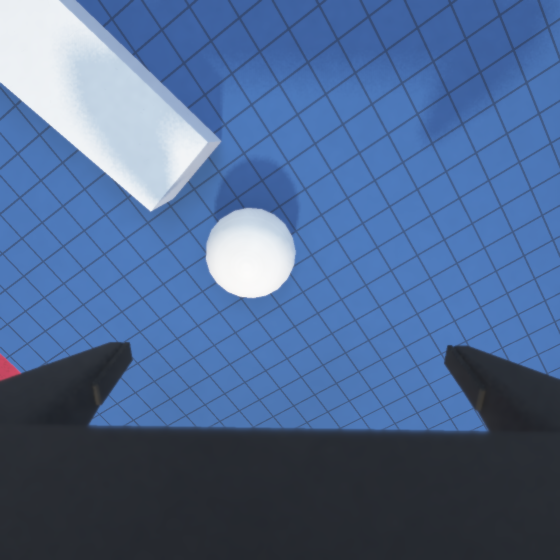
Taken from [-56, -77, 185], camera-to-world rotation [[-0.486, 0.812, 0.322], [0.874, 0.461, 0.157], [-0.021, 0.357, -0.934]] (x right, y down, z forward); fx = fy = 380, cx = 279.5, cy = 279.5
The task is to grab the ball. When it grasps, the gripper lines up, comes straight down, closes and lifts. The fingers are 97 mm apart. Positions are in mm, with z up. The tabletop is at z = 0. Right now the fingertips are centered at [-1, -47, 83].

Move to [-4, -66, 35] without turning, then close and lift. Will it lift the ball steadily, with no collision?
No

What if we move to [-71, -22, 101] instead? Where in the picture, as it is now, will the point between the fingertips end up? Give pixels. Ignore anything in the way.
[541, 205]

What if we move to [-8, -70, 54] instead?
[241, 268]

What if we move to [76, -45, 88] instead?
[188, 519]

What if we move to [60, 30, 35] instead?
[360, 455]

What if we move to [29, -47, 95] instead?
[237, 449]

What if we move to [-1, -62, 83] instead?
[244, 331]

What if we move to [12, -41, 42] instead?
[282, 330]
